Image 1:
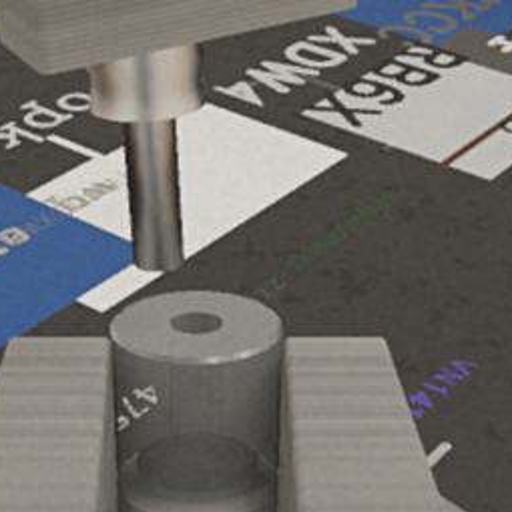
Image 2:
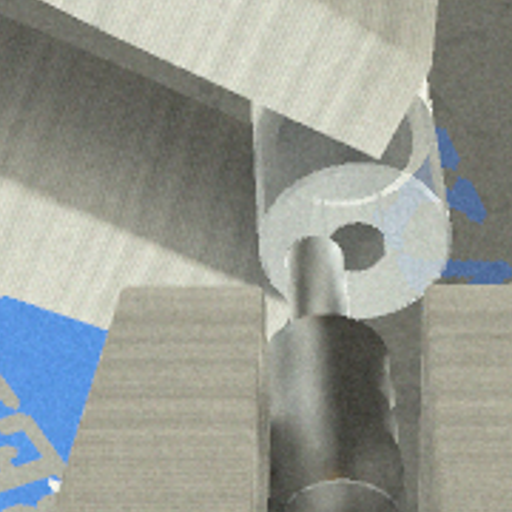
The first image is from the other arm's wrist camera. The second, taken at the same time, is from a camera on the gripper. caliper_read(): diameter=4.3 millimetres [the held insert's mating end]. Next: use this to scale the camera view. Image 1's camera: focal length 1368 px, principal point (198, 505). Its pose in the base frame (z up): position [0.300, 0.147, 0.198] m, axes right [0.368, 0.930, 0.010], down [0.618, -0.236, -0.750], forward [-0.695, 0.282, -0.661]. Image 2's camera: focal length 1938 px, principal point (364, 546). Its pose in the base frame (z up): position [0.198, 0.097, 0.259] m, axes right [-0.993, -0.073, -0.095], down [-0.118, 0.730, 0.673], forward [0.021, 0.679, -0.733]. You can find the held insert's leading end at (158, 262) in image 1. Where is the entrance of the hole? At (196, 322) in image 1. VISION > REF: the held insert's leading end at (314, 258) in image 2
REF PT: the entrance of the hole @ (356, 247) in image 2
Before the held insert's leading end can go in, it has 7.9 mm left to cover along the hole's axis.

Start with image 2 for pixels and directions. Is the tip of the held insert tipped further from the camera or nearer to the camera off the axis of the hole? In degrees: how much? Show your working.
If it were straight, the held insert would be seen about 38° from end-on
It's seen about 35° from end-on
Its back end leans 38 - 35 = 3° nearer to the camera, so its tip points further from the camera
=> further, 3°
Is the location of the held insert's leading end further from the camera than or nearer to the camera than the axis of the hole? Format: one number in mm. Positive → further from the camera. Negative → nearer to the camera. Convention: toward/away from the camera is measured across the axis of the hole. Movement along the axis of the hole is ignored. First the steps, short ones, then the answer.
Image 2: tip at (314, 258), hole at (356, 247)
Image 1: tip at (158, 262), hole at (196, 322)
Let g be the gap along the axis, d the offset away from image 2's camera, and s the offset to the right in image 2
s ≈ -3.3 mm
In image 2 it looks 0.5 mm out along the axis: 0.61 g + 0.79 d + 0.01 s = 0.5
In image 1 it looks 5.0 mm out along the axis: 0.92 g + 0.2 d + 0.35 s = 5.0
Solving: g = 7.9 mm, d = -5.4 mm
=> -5.4
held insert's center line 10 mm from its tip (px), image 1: (150, 145)
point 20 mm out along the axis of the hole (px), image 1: (194, 99)
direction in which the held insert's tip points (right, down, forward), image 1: [0.05, 0.84, 0.54]
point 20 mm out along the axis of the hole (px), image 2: (374, 414)
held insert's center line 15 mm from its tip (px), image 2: (325, 382)
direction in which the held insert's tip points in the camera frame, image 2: [-0.07, -0.68, 0.73]
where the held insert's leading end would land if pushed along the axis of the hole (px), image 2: (309, 196)
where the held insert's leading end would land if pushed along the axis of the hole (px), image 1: (160, 348)
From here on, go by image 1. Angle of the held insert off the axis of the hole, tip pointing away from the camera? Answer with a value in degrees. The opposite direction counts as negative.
1
